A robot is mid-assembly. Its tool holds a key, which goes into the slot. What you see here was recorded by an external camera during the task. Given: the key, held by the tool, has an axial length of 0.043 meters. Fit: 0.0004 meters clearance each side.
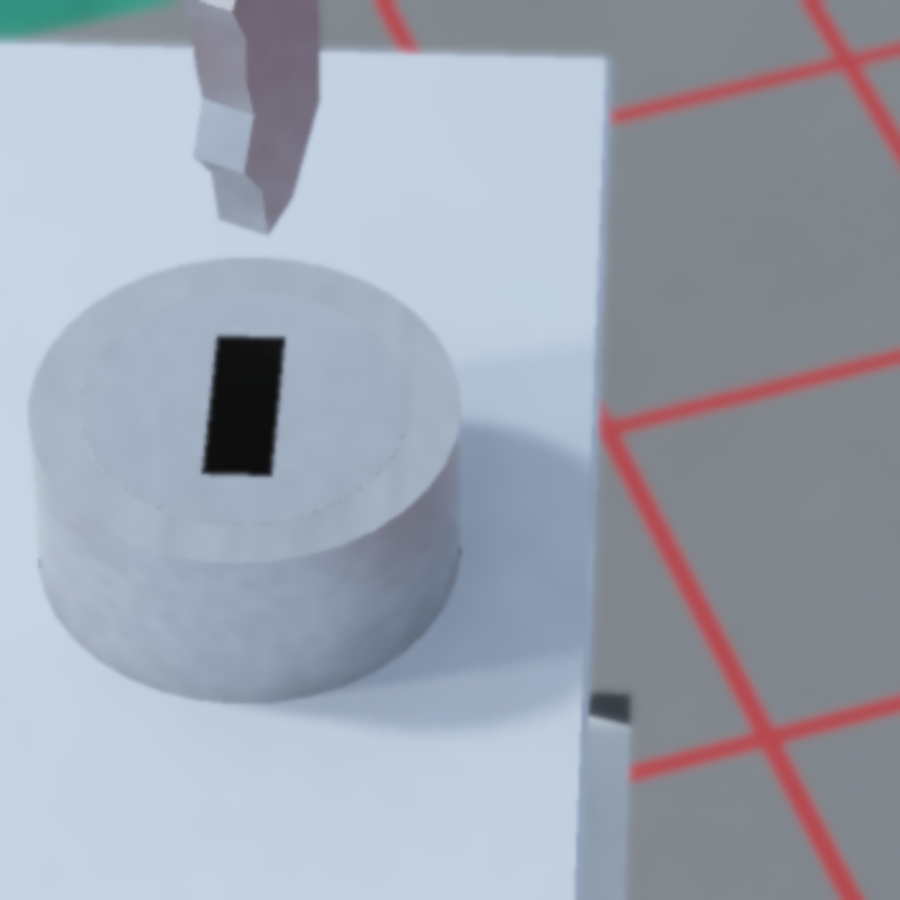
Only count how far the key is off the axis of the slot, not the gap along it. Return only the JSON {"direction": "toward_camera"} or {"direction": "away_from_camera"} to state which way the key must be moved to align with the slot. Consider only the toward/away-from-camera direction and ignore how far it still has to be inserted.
{"direction": "away_from_camera"}

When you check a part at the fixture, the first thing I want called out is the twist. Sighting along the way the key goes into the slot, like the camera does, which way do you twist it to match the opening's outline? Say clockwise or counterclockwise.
counterclockwise

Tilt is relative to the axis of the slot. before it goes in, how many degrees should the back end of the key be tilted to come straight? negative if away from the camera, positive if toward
-4.6°

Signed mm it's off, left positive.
-0.7 mm
